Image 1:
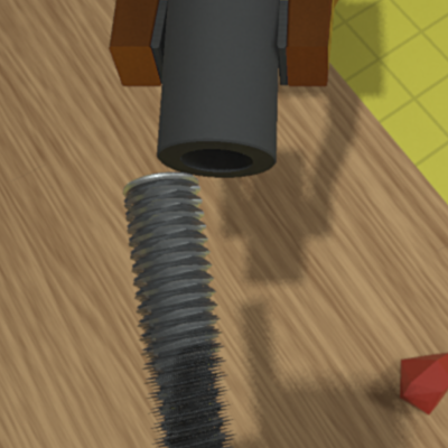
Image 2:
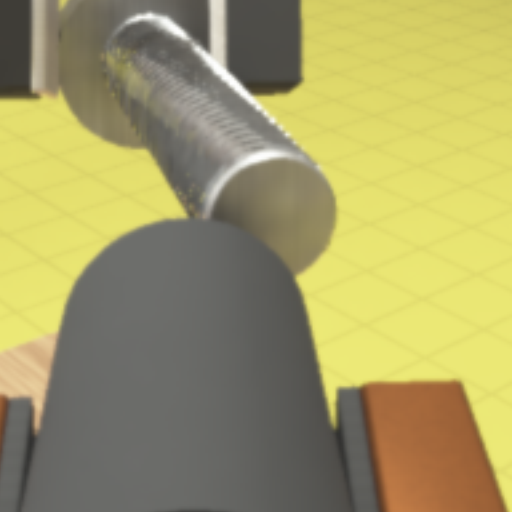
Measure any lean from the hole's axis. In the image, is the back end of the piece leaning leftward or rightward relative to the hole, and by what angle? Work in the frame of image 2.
Leftward, 11.0°

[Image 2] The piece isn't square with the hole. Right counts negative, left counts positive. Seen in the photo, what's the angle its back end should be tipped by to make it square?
-11.0°

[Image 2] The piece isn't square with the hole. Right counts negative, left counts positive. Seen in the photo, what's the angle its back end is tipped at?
11.0°

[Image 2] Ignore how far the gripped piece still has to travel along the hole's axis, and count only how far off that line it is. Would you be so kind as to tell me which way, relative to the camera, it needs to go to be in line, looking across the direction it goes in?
Away from the camera

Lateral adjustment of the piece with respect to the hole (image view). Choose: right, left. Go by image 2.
Left
